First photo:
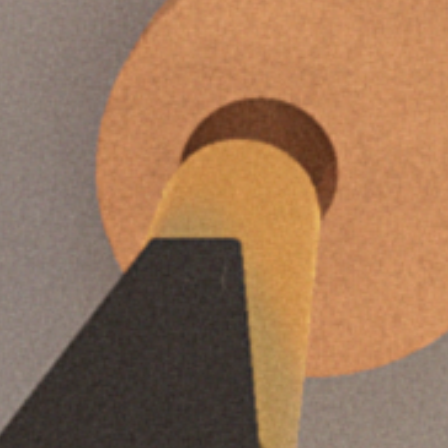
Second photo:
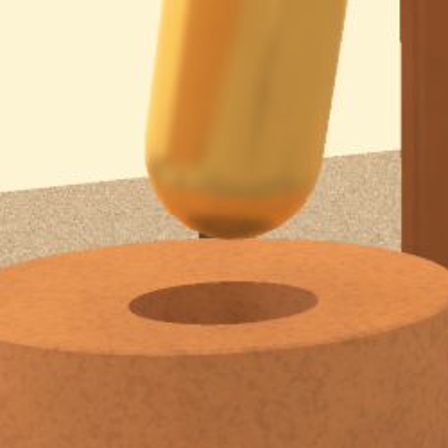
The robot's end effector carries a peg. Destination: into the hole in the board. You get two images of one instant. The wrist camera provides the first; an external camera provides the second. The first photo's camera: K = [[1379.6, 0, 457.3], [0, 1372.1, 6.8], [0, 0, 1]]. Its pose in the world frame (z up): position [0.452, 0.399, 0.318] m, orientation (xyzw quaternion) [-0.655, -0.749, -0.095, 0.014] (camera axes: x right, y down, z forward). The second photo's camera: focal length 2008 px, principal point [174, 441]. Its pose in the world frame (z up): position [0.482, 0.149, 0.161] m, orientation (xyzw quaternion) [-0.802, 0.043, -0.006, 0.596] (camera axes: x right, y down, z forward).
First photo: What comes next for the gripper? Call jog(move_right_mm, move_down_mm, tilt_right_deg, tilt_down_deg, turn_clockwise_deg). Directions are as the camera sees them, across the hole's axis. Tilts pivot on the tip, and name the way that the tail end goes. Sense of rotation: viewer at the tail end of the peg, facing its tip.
jog(1.8, 0.4, 5, -9, 0)

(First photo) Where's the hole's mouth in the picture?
[259, 174]

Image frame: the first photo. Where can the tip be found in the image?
[247, 187]

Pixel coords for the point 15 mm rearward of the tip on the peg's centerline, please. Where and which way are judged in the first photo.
[237, 230]

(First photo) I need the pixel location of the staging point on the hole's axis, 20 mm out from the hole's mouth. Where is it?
[259, 208]

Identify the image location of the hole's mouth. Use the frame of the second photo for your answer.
[223, 302]

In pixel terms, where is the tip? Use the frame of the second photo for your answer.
[221, 234]

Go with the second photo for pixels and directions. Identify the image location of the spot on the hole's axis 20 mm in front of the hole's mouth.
[218, 150]

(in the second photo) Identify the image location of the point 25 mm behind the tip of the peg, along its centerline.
[248, 42]

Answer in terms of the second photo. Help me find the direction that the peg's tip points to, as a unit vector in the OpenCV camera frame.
[-0.13, 0.93, 0.34]

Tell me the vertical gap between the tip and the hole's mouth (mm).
9.4 mm

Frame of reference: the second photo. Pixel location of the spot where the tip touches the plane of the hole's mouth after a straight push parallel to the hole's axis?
[223, 305]

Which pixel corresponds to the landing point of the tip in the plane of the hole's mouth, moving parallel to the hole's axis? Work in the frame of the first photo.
[247, 172]

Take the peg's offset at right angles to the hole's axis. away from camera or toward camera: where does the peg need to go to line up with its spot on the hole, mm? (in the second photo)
away from camera, 1.9 mm

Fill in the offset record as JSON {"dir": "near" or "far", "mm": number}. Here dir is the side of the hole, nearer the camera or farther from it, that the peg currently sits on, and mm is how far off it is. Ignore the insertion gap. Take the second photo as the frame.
{"dir": "near", "mm": 1.9}
